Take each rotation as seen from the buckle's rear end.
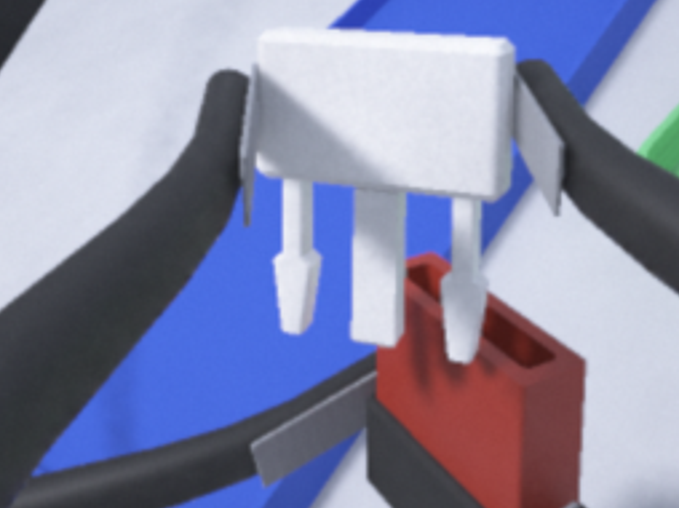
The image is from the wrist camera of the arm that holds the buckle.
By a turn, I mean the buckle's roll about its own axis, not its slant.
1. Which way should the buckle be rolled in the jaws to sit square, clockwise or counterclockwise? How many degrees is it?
Counterclockwise, 21°
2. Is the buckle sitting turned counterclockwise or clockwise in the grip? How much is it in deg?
Clockwise, 21°
